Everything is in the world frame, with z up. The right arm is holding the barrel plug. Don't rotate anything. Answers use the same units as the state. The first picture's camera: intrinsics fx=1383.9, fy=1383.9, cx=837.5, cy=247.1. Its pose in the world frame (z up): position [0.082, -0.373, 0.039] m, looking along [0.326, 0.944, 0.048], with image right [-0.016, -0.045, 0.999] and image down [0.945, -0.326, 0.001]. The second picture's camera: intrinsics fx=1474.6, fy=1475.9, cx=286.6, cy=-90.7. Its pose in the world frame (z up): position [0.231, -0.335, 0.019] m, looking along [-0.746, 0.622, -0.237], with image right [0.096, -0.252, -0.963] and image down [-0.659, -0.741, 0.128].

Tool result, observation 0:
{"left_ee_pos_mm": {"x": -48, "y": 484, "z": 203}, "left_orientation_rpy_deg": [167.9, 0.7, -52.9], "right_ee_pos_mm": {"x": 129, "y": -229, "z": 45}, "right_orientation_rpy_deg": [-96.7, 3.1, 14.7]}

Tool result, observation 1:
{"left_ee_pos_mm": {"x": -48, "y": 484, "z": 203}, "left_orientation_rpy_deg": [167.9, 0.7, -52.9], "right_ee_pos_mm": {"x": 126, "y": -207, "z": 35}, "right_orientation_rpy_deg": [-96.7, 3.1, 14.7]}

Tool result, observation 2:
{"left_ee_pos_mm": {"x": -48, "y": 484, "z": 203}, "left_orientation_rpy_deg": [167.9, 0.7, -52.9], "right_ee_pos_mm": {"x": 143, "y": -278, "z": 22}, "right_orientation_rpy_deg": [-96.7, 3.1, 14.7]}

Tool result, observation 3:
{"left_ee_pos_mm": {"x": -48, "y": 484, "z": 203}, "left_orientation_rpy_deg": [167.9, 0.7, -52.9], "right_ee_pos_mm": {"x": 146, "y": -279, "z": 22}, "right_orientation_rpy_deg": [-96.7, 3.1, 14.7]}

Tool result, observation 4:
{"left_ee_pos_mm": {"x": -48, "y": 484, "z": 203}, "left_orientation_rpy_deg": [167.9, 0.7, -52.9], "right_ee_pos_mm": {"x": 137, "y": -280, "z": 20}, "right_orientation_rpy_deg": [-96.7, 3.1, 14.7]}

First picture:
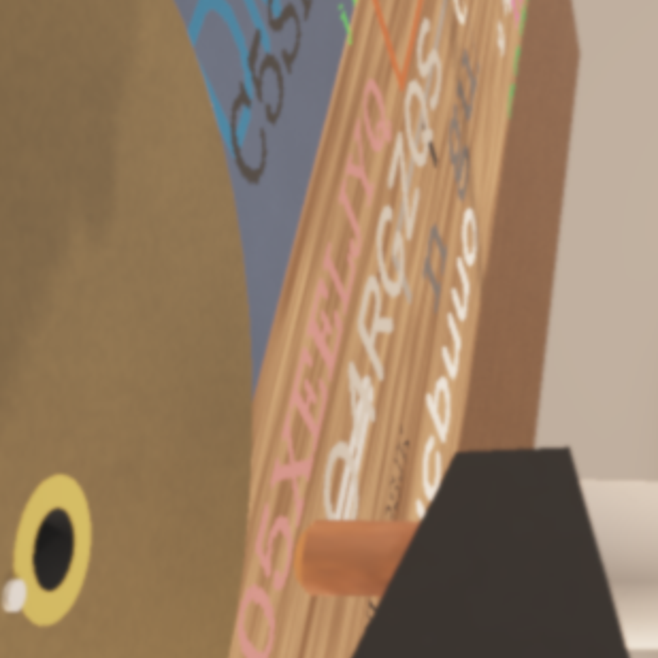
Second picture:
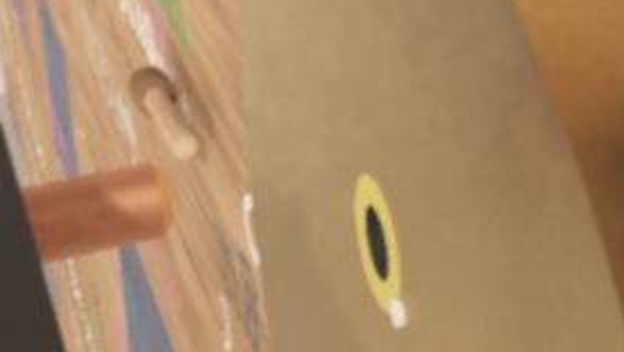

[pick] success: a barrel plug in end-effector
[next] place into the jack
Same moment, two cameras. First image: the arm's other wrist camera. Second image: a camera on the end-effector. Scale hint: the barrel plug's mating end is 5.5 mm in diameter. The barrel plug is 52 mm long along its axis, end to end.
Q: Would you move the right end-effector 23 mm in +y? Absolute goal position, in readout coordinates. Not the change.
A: {"x": 137, "y": -257, "z": 20}
